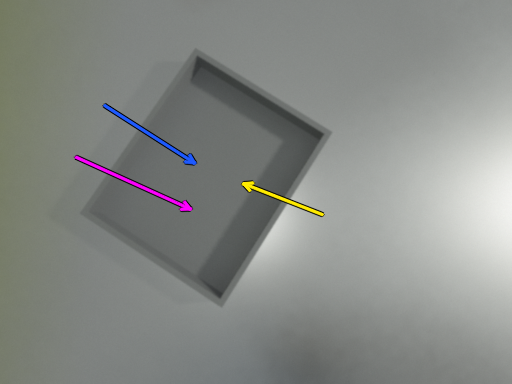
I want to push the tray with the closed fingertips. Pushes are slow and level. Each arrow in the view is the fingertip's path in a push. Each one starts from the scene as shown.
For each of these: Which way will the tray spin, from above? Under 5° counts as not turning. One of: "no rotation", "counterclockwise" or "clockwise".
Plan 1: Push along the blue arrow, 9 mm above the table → no rotation
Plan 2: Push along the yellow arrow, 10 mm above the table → no rotation
